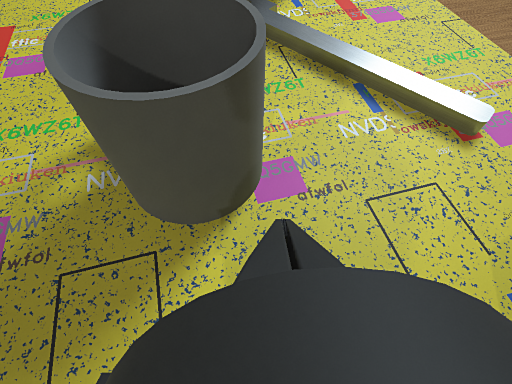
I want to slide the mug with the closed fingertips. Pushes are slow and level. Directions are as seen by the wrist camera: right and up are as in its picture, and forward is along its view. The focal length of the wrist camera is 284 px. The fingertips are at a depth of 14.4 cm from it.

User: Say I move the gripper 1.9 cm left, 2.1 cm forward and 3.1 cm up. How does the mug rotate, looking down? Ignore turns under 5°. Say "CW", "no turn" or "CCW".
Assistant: CCW

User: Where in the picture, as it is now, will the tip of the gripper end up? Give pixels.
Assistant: (245, 165)

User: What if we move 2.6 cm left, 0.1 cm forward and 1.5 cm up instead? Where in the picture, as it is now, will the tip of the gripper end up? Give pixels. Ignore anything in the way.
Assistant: (232, 193)

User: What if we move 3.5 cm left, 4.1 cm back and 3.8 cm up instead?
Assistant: (197, 131)
